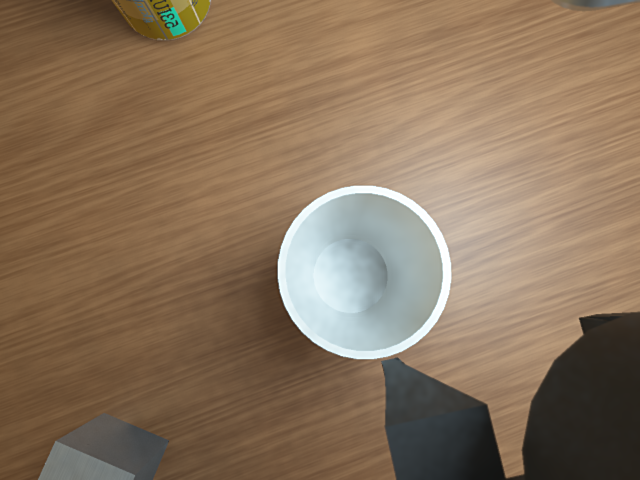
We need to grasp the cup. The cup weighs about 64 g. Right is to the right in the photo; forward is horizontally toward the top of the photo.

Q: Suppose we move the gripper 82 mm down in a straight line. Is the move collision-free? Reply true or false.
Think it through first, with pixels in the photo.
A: Path of the gripper's tip: (493, 355) to (431, 331)
Height above the table: 112 mm to 30 mm
After 30 mm, a finger hits the cup at (384, 348).
Answer: false
